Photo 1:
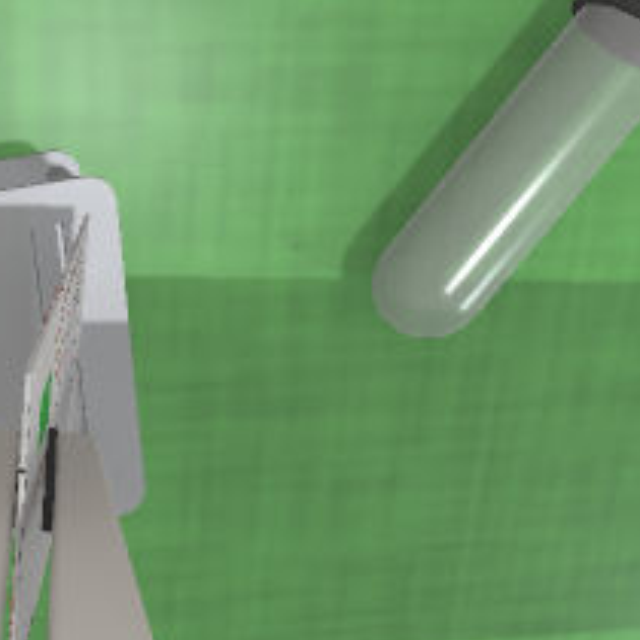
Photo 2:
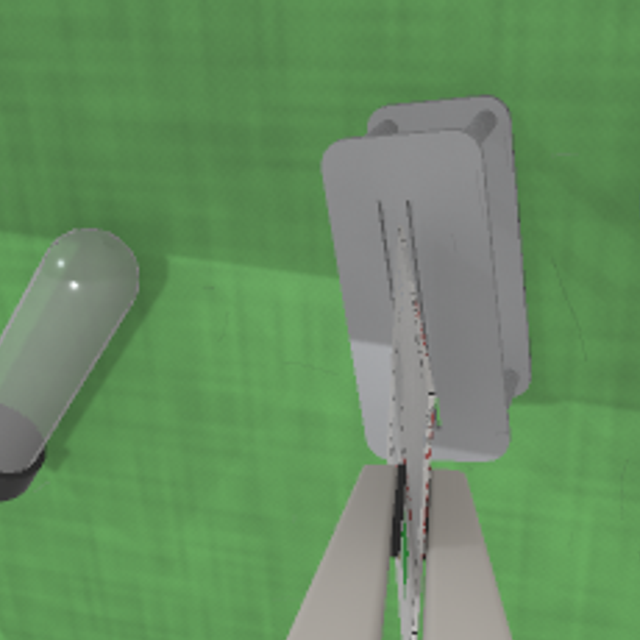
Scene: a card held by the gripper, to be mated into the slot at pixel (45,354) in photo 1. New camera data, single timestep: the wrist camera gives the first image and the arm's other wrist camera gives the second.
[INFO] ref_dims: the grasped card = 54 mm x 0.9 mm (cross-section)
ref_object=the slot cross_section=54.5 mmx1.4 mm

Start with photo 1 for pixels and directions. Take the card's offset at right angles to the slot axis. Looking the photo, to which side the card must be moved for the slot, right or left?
Left

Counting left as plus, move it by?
5.7 mm

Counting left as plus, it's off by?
-5.7 mm

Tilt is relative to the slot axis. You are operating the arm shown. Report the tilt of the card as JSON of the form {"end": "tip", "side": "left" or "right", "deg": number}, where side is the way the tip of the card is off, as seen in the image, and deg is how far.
{"end": "tip", "side": "right", "deg": 17}

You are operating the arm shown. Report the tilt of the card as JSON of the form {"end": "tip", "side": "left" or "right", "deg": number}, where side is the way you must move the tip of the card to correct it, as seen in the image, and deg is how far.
{"end": "tip", "side": "left", "deg": 17}

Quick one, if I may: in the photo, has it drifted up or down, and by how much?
Up, 4.1 mm

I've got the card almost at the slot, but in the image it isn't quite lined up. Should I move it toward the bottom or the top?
bottom

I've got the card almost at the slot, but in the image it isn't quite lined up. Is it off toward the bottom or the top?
top

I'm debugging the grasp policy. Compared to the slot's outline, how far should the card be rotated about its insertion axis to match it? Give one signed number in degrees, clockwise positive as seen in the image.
-10°

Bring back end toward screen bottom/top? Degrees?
Toward screen top, 2°
